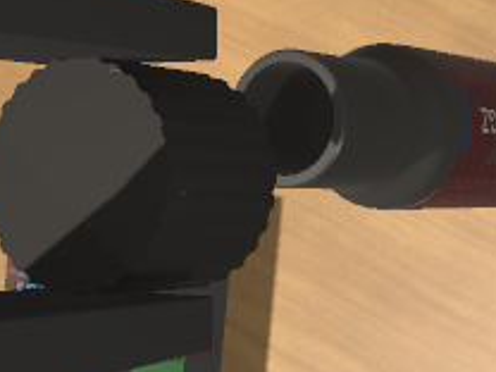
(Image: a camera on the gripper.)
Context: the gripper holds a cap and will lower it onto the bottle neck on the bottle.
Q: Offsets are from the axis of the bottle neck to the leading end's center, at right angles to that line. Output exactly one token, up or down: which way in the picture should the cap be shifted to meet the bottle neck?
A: up
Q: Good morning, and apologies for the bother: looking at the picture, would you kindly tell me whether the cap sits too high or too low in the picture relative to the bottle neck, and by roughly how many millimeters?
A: Too low, by 8 mm
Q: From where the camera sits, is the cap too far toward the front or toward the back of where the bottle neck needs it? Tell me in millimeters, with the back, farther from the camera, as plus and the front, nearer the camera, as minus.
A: -7 mm
